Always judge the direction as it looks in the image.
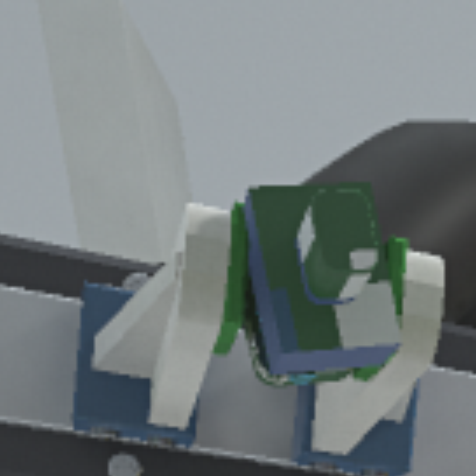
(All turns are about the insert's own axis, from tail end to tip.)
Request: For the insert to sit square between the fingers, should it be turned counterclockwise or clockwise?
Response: Clockwise
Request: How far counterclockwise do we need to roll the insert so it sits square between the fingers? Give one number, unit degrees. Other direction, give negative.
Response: -15.9
